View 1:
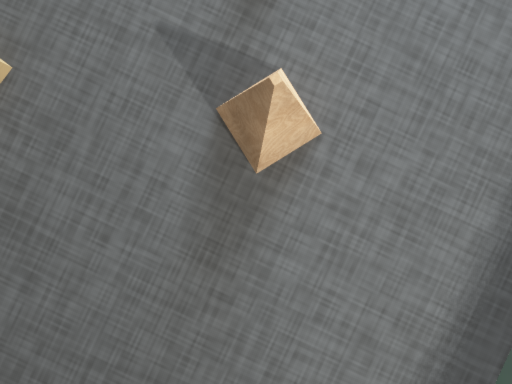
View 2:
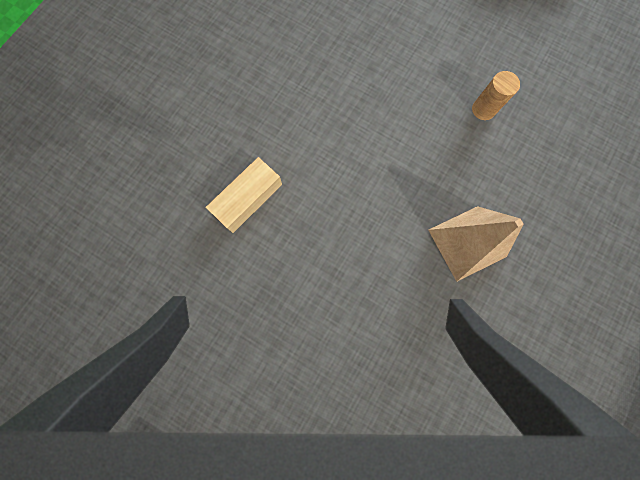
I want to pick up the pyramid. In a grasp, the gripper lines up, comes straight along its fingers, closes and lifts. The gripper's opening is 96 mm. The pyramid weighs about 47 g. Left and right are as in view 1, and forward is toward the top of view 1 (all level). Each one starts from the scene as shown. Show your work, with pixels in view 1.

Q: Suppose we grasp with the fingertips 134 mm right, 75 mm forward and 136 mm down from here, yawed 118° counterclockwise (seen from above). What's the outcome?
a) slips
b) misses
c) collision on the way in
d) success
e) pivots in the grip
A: Open fingertips: (235, 31) and (328, 170)
Their height above the table: 34 mm
Way in: clear.
The fingers overlap it by 17 mm from their tips.
Width at the pads: 33 mm
Once gripped, the pads press on it about 15° from head-on.
Weight: about 47 g
Center of mass: (270, 112)
The pads can hold that.
Answer: d

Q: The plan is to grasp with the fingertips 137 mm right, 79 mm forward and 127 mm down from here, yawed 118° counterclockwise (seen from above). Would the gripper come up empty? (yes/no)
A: Open fingertips: (239, 15) and (337, 162)
Their height above the table: 43 mm
Way in: clear.
The fingers overlap it by 8 mm from their tips.
Width at the pads: 26 mm
Once gripped, the pads press on it about 25° from head-on.
Weight: about 47 g
Center of mass: (270, 112)
The pads can hold that.
Answer: no
